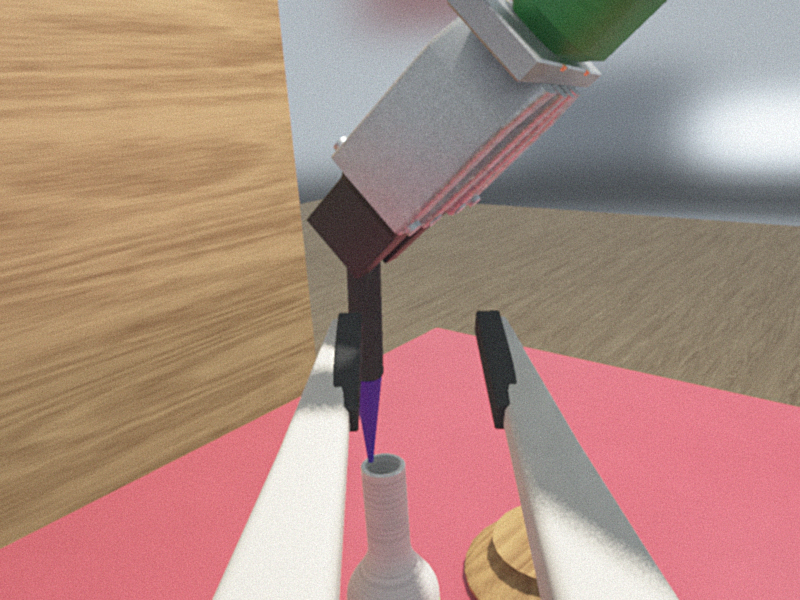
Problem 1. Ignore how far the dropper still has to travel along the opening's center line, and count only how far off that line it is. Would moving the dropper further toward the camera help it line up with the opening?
Yes

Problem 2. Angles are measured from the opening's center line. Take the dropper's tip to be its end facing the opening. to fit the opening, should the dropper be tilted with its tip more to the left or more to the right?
right

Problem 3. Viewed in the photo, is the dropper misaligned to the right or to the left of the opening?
Left
